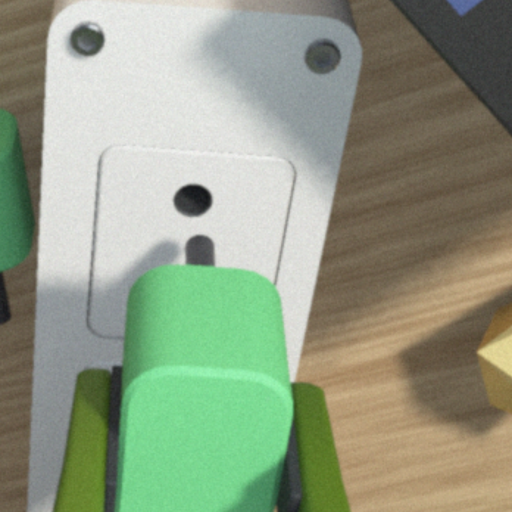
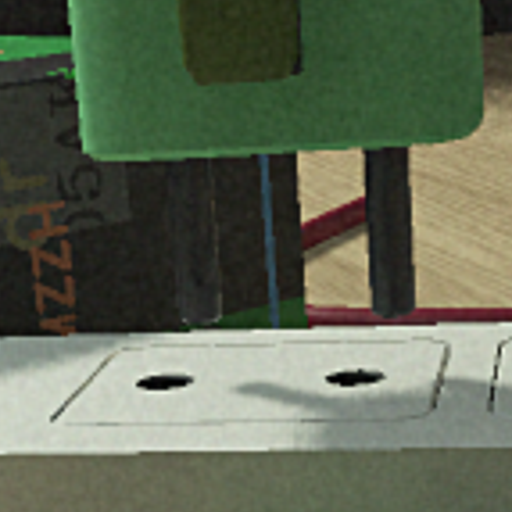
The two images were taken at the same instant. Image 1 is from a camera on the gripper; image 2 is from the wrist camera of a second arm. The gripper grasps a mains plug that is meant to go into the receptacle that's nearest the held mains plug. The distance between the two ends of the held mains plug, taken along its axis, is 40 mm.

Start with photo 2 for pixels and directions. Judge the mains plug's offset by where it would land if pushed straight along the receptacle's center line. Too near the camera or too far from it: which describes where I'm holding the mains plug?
Too far from it.
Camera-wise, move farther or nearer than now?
Nearer
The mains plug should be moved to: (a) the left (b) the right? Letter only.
a
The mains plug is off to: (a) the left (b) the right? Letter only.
b
